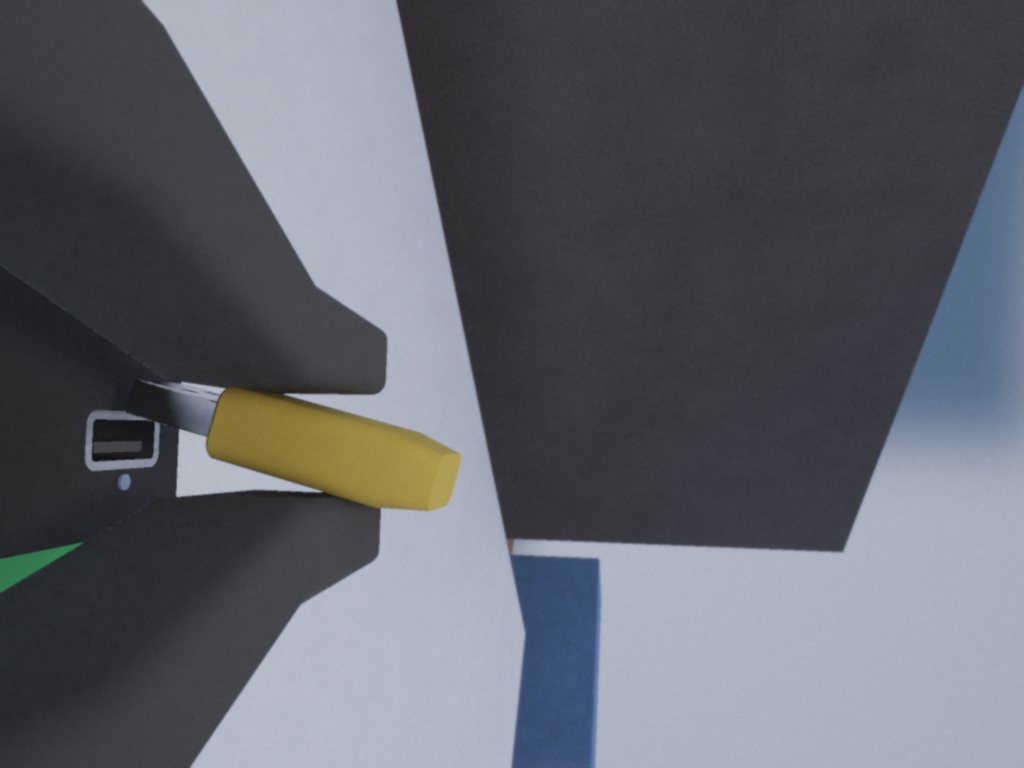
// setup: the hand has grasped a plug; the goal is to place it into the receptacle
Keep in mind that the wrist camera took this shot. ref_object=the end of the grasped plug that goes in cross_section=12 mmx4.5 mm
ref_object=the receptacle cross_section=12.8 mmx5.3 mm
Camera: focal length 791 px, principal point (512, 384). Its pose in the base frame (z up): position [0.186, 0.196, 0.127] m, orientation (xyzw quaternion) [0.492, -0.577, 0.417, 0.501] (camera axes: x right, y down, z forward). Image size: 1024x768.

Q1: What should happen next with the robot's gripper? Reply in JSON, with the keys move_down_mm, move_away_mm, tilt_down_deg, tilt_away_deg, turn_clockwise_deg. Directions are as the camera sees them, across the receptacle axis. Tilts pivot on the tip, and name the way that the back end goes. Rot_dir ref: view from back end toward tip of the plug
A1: {"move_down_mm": 5.5, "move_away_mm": -0.2, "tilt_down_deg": -14, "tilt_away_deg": 1, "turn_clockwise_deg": -1}
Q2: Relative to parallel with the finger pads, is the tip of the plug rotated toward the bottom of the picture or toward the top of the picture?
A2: up
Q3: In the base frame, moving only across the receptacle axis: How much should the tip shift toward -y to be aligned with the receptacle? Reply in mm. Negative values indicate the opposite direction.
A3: -1.4
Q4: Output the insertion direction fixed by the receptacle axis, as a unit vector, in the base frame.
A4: [0.00, 0.00, -1.00]
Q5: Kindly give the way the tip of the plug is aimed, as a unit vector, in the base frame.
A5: [0.23, -0.06, -0.97]
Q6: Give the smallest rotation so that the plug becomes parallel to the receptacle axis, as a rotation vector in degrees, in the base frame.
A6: [4, 14, 0]
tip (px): (157, 398)
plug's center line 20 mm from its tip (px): (297, 438)
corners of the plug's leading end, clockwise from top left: (133, 377), (188, 384), (179, 416), (123, 413)
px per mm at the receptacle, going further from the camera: 4.9
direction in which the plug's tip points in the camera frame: [-0.95, -0.25, 0.17]
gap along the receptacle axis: 4.3 mm
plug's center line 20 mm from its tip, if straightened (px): (304, 400)
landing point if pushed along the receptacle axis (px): (127, 397)
